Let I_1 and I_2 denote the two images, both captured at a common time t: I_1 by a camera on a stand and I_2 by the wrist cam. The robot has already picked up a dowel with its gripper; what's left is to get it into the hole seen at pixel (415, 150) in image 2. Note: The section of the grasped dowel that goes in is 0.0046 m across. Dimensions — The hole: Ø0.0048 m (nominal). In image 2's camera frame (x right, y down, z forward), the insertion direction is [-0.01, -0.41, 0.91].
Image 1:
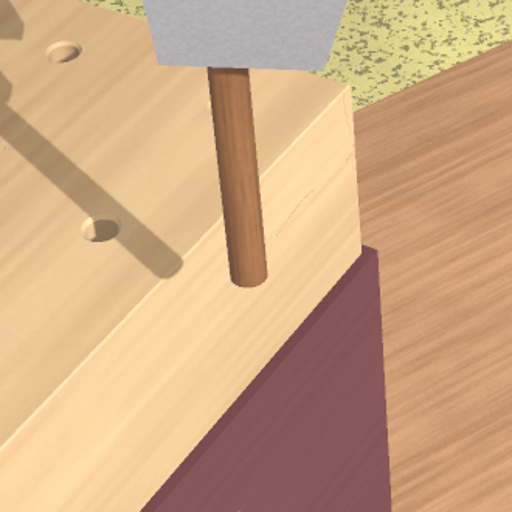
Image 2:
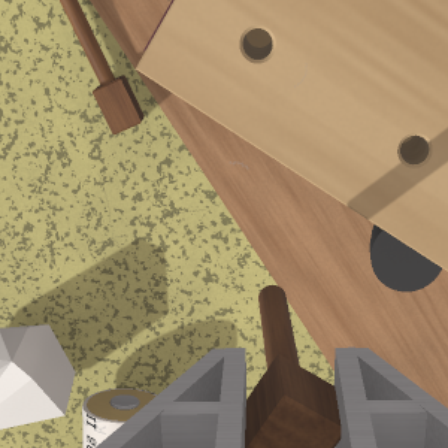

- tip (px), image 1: (249, 275)
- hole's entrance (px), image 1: (101, 228)
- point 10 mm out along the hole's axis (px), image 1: (89, 171)
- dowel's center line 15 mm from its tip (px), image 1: (238, 175)
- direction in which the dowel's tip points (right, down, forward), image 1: [0.07, 0.74, 0.67]
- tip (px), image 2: (272, 298)
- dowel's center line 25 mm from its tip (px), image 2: (281, 357)
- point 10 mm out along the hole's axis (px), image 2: (422, 163)
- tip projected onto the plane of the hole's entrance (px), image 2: (272, 277)
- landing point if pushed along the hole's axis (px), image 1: (257, 340)

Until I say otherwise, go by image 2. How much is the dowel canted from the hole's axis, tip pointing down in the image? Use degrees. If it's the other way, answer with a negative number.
-0.9

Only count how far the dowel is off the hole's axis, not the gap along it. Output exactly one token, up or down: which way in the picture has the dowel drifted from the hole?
down

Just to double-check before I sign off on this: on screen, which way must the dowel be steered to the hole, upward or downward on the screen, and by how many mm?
Upward, 21.6 mm

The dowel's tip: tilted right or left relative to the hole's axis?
left

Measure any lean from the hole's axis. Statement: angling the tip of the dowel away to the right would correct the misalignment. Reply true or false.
true
